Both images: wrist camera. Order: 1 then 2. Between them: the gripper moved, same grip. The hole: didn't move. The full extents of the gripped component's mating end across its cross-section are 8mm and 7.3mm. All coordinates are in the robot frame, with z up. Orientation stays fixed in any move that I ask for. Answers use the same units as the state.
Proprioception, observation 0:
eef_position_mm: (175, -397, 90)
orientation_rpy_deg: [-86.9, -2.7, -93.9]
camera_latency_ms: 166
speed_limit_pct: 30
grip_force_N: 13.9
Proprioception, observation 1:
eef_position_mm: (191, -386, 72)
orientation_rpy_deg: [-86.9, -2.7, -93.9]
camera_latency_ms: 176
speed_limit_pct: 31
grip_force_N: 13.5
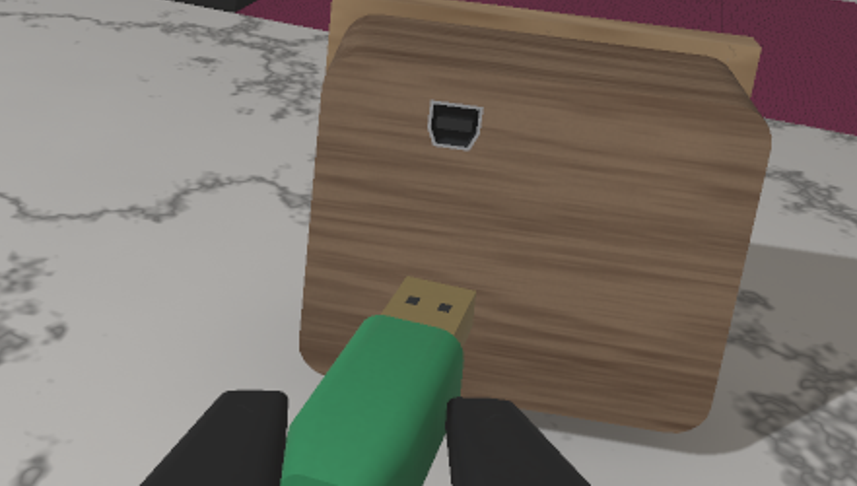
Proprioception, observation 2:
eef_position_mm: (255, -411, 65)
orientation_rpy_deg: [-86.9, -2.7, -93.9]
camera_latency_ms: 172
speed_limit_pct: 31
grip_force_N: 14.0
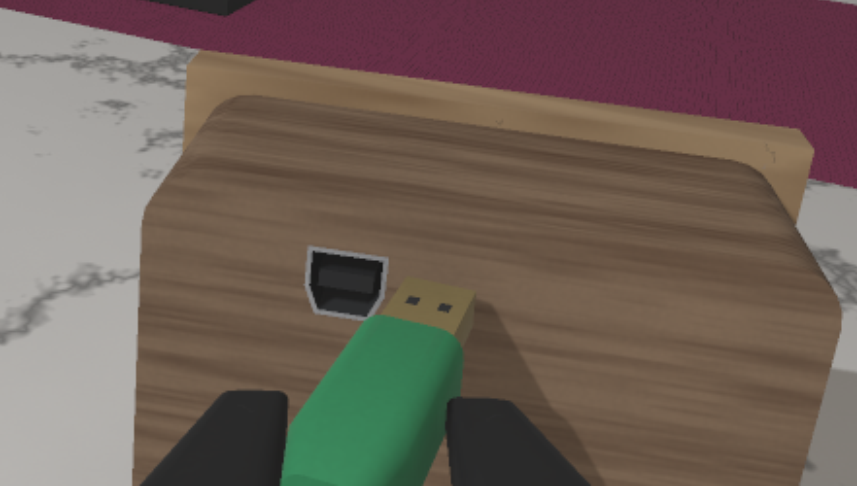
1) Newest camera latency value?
172 ms
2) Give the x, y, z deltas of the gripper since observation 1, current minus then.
(64, -25, -7)
